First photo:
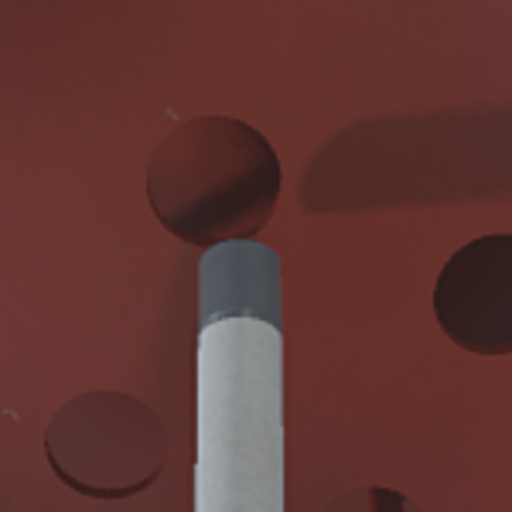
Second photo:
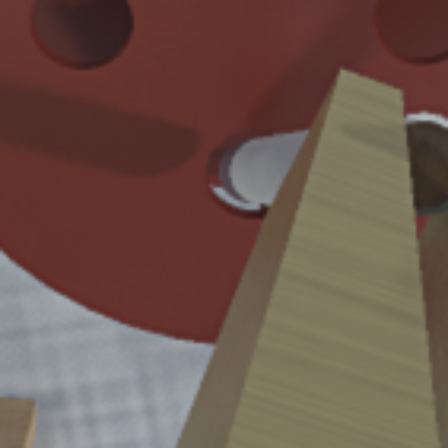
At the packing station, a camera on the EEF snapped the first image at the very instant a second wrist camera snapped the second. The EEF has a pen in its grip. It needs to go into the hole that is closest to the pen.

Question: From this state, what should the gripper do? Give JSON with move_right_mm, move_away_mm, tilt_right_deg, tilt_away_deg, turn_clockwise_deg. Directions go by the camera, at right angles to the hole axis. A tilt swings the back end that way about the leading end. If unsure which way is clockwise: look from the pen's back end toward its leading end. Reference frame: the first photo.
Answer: {"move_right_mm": -2.6, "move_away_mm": -4.7, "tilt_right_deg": 1, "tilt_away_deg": -32, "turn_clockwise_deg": 0}
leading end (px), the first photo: (240, 256)
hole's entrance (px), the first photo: (213, 183)
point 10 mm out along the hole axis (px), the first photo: (213, 217)
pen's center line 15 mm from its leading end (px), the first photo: (240, 385)
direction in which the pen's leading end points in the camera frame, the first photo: [0.00, -0.91, 0.42]
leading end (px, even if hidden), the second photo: (247, 171)
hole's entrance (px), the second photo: (255, 174)
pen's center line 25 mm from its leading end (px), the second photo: (285, 169)
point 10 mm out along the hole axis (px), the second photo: (252, 213)
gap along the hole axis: 8.4 mm
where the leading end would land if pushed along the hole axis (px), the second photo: (250, 139)
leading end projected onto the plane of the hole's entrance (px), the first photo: (239, 227)
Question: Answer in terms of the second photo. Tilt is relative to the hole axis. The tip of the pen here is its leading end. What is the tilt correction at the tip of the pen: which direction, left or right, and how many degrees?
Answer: Right, 10°
